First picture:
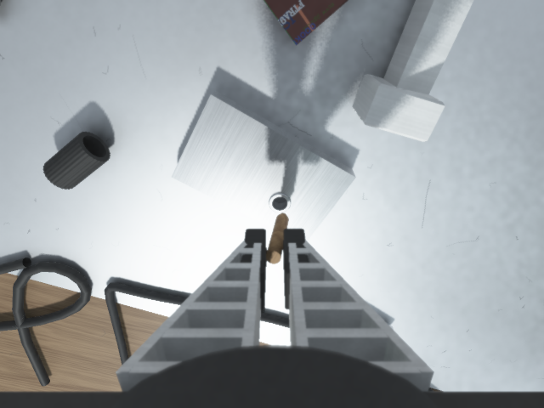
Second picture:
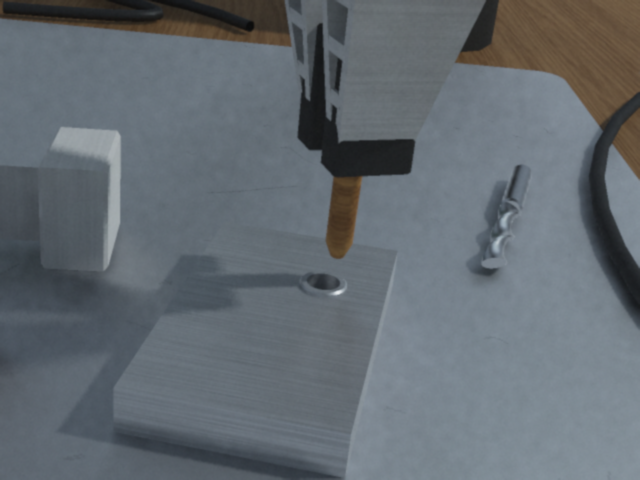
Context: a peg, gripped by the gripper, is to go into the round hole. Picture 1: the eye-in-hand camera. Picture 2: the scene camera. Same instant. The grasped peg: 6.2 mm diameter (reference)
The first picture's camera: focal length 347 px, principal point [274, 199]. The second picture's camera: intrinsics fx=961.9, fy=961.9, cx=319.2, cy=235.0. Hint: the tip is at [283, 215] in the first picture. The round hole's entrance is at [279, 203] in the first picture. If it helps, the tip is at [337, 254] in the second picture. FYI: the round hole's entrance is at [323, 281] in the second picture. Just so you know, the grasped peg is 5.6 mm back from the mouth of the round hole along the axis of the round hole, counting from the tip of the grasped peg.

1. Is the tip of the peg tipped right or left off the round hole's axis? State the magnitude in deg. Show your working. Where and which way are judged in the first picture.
Tip at [283, 215]
30 mm back along its center line: [274, 251]
If it were straight, that would be at [283, 254]
The difference has a component of 8.4 px left
At about 2.52 px/mm, that's 8.4 / 2.52 = 3.3 mm
Its rear end leans asin(3.3 / 30) = 6° that way, so its tip points right
So: right, 6°
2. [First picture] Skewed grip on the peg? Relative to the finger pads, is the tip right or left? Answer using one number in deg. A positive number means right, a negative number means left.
+8
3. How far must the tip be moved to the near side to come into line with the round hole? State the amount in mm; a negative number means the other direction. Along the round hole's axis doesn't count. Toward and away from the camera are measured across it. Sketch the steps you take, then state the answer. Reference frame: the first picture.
The first picture: tip at [283, 215], round hole at [279, 203]
The second picture: tip at [337, 254], round hole at [323, 281]
Let g be the gap along the axis, d the offset away from the first picture's camera, and s the offset to the right in the first picture
s ≈ 1.8 mm
In the first picture it looks 5.6 mm out along the axis: 0.48 g + 0.88 d - 0.01 s = 5.6
In the second picture it looks 6.3 mm out along the axis: 0.88 g + 0.18 d + 0.45 s = 6.3
Solving: g = 5.6 mm, d = 3.4 mm
So: +3.4
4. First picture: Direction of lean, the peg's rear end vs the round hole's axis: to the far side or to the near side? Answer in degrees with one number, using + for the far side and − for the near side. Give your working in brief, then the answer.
If it were straight, the peg would be seen about 31° from end-on
It's seen about 29° from end-on
Its rear end leans 31 - 29 = 2° to the near side, so its tip points to the far side
So: -2
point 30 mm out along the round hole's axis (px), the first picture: [278, 239]
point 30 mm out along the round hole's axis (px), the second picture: [337, 158]
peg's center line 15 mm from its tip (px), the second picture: [344, 197]
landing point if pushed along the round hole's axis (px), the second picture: [334, 276]
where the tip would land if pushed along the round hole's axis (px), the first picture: [283, 209]
